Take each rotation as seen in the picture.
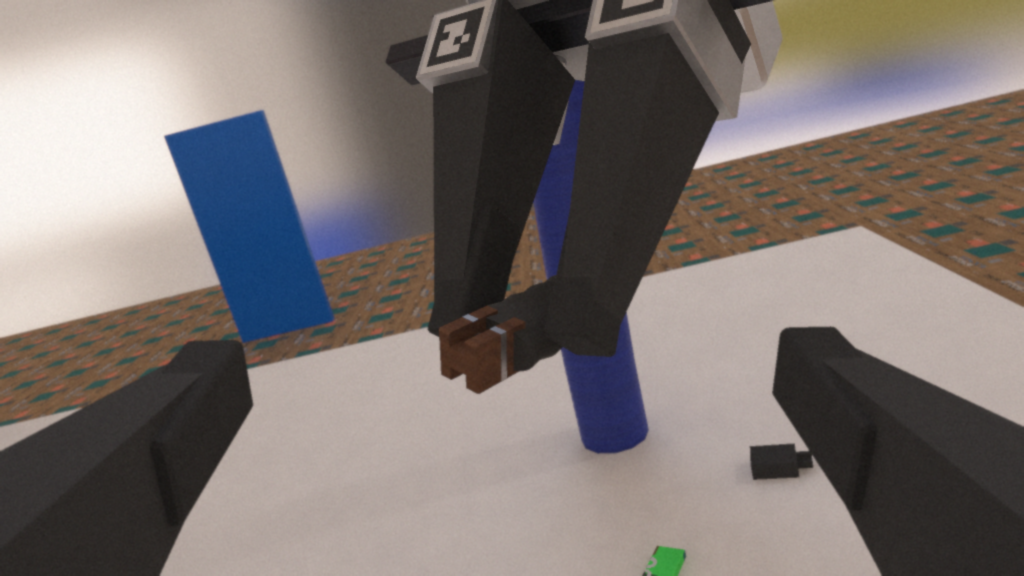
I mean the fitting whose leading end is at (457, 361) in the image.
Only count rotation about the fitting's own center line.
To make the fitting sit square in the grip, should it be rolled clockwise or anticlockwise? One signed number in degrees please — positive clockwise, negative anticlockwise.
-15
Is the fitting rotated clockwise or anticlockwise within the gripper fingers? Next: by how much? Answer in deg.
clockwise, 15°
